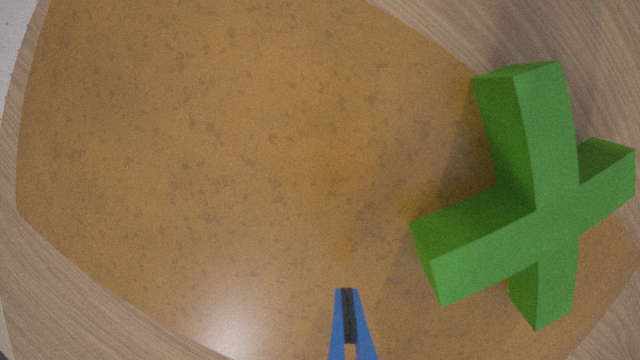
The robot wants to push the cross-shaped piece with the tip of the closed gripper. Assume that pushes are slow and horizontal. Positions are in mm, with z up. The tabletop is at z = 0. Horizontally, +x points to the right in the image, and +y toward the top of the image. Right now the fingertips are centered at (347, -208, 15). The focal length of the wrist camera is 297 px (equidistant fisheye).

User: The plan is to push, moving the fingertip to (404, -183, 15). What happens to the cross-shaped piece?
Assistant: It slides along with almost no turn.

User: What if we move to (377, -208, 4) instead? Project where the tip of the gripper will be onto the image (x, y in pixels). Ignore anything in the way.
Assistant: (405, 276)

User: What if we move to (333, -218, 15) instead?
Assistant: (314, 309)

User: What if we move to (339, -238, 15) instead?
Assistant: (326, 339)
